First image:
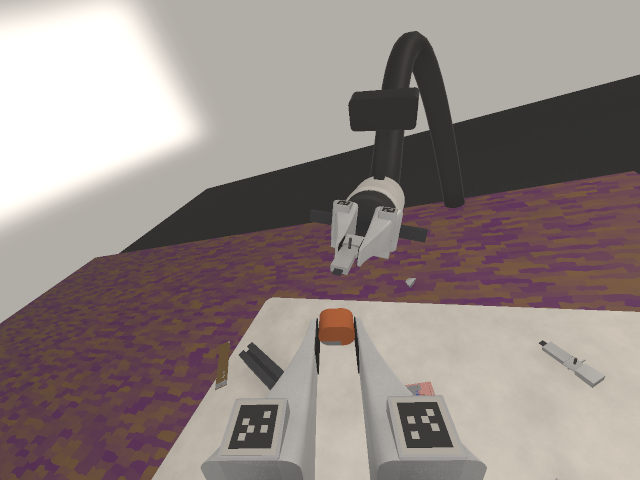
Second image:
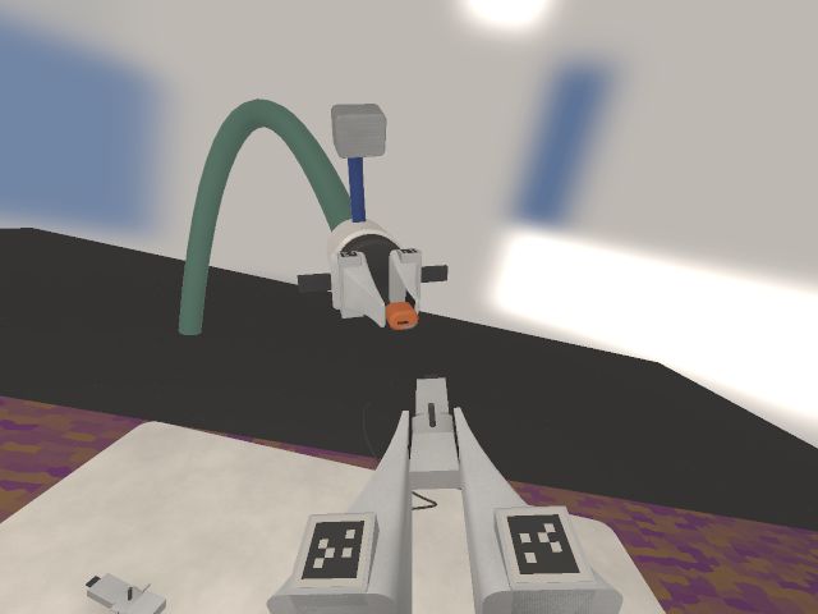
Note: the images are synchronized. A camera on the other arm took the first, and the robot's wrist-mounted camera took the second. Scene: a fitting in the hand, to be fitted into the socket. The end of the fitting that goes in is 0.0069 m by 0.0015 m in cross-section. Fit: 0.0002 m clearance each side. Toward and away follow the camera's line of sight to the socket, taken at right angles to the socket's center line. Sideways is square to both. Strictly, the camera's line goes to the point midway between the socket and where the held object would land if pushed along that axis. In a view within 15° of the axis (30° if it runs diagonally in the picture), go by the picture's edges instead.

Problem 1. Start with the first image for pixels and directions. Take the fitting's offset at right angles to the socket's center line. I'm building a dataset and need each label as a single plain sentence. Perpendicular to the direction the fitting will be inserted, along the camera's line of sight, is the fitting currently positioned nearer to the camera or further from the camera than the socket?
It is positioned further from the camera.

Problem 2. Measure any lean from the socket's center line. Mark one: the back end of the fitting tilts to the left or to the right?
right
